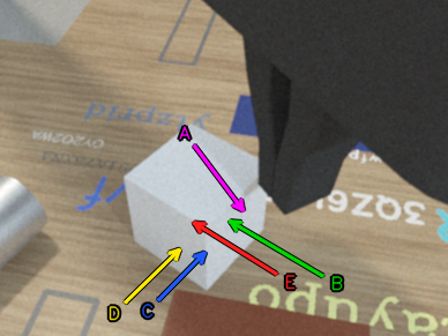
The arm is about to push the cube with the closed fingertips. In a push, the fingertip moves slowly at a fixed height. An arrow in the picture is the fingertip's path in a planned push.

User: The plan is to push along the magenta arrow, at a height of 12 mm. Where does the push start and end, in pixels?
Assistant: From [194, 145] to [242, 209]

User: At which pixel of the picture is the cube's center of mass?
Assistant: [198, 205]

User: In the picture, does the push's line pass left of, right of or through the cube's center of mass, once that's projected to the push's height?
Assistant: Right of it

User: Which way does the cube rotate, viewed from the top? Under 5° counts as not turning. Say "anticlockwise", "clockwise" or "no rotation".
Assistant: clockwise
